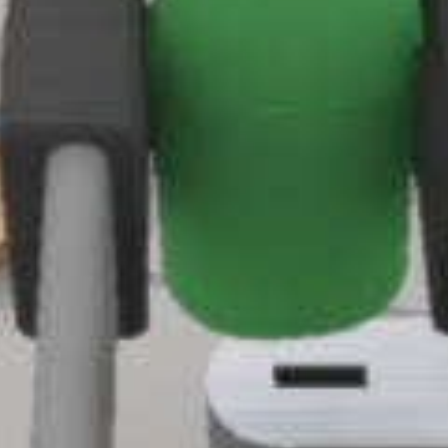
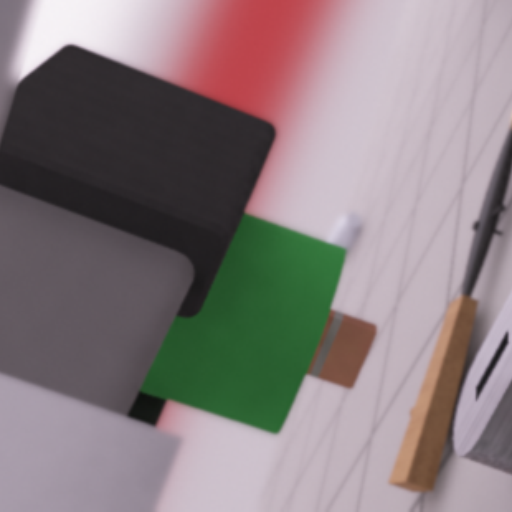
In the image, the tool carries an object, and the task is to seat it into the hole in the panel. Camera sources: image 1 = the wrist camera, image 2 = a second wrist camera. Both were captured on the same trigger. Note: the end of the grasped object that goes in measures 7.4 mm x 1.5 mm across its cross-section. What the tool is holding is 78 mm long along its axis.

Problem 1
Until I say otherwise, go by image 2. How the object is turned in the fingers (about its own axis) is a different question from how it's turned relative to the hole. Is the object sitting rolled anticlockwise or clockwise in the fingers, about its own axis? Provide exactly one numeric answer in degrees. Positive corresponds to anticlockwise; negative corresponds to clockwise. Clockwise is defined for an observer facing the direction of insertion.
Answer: 5

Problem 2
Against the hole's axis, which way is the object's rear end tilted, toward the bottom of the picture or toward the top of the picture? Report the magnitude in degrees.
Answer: Down, 1°

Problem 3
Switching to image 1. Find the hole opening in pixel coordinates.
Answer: (320, 376)

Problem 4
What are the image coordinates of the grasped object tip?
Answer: (284, 299)

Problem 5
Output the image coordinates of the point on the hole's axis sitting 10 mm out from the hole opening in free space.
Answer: (324, 306)

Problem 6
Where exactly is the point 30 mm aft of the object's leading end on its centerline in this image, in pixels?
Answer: (282, 48)

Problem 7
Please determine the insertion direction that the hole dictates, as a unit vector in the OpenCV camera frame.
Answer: [0.02, 0.73, 0.68]

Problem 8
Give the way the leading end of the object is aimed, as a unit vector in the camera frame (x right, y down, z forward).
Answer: [0.05, 0.73, 0.68]

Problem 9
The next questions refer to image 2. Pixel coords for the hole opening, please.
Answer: (492, 365)

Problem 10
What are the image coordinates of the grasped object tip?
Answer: (365, 357)

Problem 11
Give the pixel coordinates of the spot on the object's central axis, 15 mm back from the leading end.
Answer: (229, 311)

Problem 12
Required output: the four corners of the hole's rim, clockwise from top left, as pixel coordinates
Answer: (508, 328), (509, 342), (476, 402), (475, 387)

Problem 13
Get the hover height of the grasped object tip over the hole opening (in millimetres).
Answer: 13.2 mm

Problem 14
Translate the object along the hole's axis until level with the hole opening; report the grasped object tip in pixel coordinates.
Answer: (478, 399)

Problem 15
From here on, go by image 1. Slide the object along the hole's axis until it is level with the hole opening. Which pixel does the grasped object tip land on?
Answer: (281, 392)
